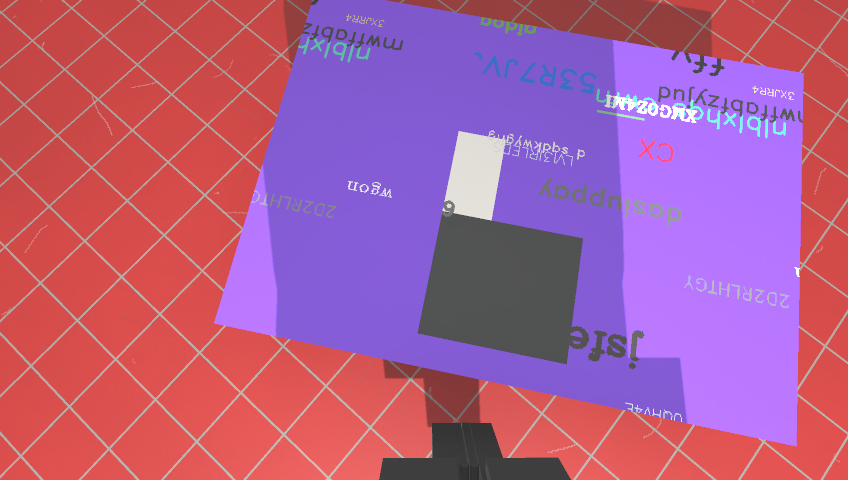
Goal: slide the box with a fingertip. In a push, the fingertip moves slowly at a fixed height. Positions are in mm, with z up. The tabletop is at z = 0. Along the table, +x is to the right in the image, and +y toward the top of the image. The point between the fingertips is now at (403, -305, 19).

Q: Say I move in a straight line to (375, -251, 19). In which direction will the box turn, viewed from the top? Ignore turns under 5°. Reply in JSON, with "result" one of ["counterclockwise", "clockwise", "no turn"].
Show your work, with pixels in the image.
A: The push goes from (461, 460) to (364, 266).
In the image, it goes mostly up.
The center of mass is at (513, 214).
The push's line passes left of the center of mass.
Pushing up, left of the center of mass, turns it clockwise.
Answer: {"result": "clockwise"}

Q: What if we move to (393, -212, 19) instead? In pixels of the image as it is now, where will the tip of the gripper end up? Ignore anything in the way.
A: (423, 146)

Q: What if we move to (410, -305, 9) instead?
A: (482, 453)

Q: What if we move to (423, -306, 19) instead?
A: (535, 465)
